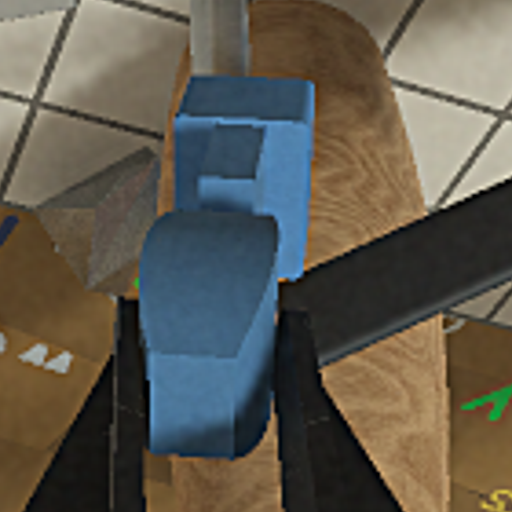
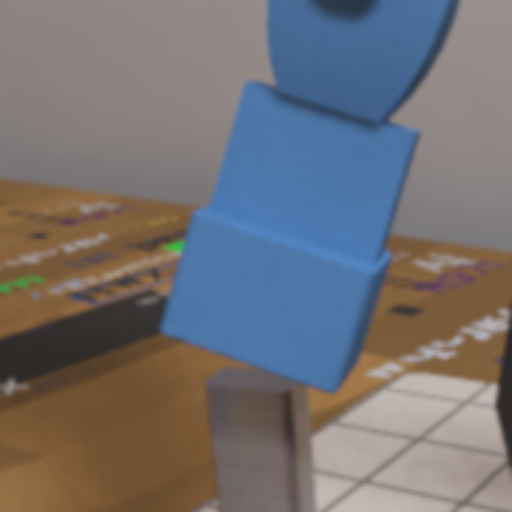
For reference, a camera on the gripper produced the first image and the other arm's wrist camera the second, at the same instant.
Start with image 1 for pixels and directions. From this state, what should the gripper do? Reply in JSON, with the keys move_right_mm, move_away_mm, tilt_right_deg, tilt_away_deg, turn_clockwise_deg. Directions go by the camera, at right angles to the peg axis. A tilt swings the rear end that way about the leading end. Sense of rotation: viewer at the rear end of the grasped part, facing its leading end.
{"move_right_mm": -3.8, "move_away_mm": 2.2, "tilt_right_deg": 7, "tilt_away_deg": 20, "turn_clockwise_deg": 10}
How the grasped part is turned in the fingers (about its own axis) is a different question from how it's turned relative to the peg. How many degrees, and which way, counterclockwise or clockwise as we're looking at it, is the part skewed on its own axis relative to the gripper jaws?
7 degrees counterclockwise
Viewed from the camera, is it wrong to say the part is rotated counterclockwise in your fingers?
No
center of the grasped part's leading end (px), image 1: (250, 152)
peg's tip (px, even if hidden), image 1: (222, 138)
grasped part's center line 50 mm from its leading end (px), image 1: (206, 343)
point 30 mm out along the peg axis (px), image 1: (228, 300)
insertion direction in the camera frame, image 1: [-0.03, -0.76, 0.65]
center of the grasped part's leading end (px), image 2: (262, 348)
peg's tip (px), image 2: (255, 379)
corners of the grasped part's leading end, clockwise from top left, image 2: (156, 332), (198, 306), (358, 362), (335, 396)
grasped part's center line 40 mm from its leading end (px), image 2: (355, 31)
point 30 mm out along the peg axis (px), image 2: (233, 146)
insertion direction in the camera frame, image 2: [0.09, 0.96, 0.25]
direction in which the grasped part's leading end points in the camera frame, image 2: [-0.27, 0.94, 0.21]
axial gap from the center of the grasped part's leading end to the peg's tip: 5.5 mm
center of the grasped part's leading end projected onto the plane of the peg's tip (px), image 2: (265, 390)
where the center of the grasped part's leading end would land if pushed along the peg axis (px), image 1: (248, 125)
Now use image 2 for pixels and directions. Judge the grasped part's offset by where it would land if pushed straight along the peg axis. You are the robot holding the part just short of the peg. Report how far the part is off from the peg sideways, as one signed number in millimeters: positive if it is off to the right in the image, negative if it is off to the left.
+1.2 mm
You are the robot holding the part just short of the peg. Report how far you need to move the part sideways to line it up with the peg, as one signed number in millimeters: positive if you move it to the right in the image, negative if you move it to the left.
-1.2 mm
